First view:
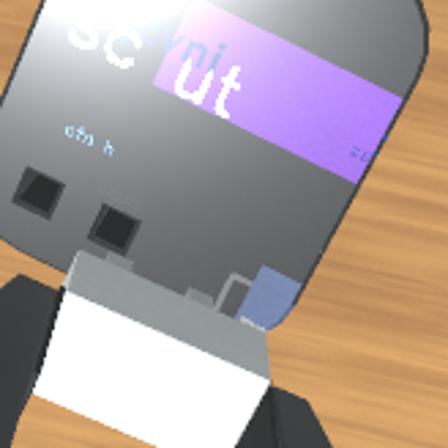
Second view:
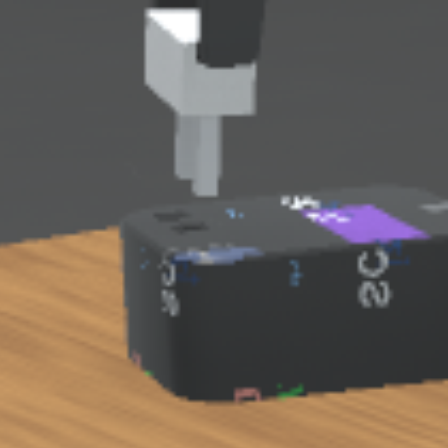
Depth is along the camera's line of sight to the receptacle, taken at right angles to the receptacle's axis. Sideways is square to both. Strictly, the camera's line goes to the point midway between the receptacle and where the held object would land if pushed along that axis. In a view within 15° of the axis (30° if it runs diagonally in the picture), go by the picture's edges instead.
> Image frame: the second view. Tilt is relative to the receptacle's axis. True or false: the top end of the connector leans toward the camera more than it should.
True
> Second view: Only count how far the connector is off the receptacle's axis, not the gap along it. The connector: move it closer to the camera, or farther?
Farther
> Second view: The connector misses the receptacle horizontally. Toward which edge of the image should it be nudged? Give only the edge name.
left
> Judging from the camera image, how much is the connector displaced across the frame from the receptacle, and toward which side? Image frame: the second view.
3.2 mm toward the right
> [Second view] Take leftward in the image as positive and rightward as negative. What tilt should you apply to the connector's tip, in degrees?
-5°
